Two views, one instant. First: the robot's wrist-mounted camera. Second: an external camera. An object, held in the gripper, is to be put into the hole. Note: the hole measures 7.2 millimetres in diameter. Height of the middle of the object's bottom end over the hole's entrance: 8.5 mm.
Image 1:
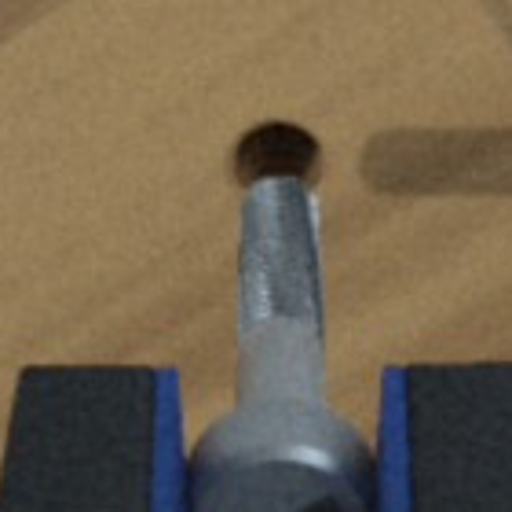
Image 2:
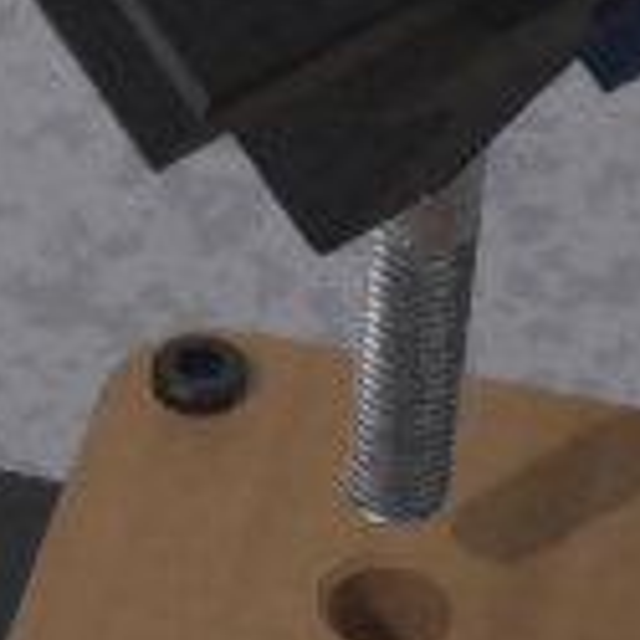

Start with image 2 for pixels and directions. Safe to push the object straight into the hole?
Yes. It's lined up and straight, so push it straight in.

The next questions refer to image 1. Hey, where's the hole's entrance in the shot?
[278, 167]

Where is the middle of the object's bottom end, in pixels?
[279, 209]

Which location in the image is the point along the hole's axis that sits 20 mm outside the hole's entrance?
[280, 290]

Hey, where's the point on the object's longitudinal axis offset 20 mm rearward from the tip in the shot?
[279, 346]

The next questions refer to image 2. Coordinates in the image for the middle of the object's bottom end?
[396, 492]

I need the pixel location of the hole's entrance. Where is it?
[391, 603]

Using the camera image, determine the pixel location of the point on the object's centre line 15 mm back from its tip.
[417, 295]

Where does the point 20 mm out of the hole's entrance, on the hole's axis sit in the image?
[419, 347]

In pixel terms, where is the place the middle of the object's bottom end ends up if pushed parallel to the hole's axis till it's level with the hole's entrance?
[384, 598]

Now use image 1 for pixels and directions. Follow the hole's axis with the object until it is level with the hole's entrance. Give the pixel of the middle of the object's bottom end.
[278, 161]
